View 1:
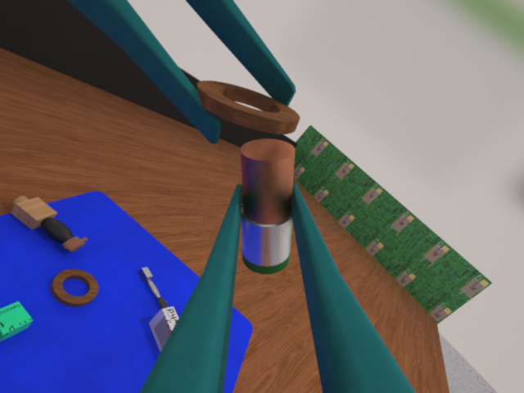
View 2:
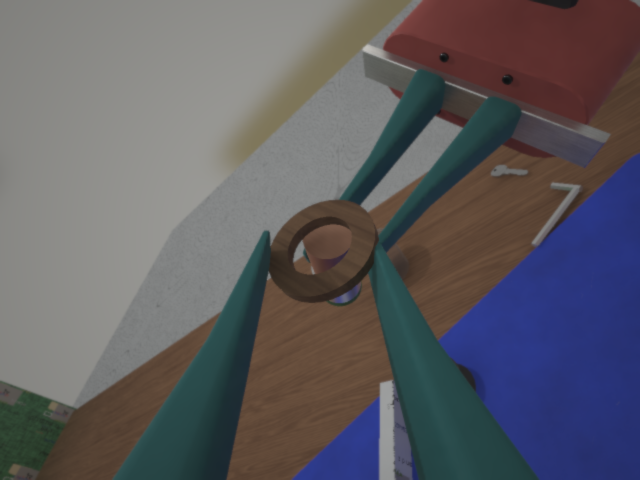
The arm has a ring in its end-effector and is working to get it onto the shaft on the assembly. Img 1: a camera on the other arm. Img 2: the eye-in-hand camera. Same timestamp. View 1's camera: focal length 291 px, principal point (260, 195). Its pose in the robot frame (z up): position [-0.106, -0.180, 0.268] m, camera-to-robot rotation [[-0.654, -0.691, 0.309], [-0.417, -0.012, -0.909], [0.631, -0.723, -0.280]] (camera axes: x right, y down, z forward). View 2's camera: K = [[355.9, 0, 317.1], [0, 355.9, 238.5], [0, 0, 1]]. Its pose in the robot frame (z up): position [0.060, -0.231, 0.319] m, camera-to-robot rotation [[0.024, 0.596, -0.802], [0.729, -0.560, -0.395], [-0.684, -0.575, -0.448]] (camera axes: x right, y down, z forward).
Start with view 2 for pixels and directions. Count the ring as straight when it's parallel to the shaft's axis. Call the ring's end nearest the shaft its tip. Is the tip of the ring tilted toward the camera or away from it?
toward
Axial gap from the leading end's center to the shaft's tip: 11.7 mm
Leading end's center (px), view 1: (246, 112)
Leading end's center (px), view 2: (324, 251)
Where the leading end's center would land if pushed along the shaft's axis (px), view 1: (247, 139)
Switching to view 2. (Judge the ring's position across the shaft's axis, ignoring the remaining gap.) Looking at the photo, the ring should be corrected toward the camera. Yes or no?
No
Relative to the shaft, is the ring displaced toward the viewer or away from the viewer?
Toward the viewer
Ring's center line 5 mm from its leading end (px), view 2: (318, 244)
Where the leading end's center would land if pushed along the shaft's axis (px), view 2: (327, 264)
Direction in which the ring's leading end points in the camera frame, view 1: [-0.31, 0.82, 0.47]
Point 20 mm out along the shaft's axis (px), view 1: (268, 97)
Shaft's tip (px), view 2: (327, 235)
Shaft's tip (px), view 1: (267, 149)
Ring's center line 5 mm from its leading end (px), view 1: (250, 99)
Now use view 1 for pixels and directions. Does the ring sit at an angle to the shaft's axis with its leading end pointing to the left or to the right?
Left
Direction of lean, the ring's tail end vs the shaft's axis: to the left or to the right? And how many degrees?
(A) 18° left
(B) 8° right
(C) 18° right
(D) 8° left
C
